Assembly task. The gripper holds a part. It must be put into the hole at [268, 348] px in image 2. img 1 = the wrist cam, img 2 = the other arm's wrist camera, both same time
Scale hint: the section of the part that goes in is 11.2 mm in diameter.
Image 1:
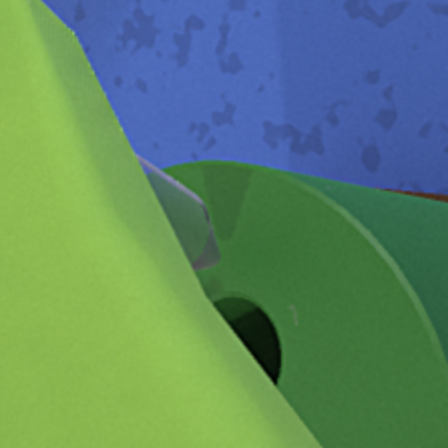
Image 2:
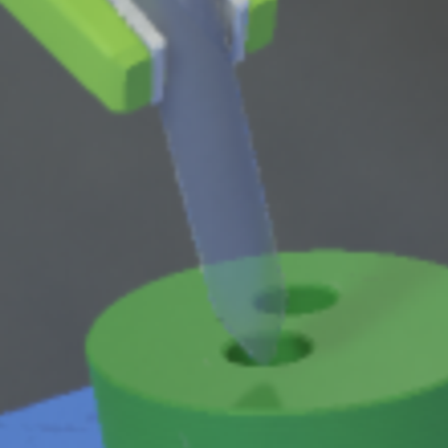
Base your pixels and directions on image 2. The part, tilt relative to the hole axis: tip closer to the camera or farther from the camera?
Farther
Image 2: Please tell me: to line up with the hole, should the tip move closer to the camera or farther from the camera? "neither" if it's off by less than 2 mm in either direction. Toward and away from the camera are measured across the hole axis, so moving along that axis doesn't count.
Farther
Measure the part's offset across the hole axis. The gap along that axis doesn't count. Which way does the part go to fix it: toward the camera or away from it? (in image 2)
Away from the camera, 11.7 mm.
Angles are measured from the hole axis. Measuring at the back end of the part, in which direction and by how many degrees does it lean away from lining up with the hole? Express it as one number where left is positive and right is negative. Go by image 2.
+6°
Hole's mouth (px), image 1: [231, 353]
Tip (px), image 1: [211, 257]
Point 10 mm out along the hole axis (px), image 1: [184, 352]
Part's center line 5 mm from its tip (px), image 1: [191, 244]
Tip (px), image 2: [264, 359]
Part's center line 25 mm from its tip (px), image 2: [228, 216]
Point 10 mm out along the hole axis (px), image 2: [261, 287]
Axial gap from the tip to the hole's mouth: 3.0 mm
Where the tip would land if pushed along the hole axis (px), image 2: [266, 377]
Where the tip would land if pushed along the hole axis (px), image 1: [224, 258]
